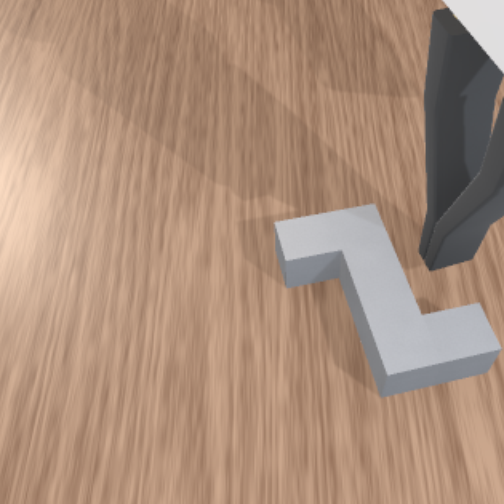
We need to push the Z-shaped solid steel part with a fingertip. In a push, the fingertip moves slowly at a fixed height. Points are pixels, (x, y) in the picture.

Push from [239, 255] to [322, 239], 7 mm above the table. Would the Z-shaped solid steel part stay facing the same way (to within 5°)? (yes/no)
no
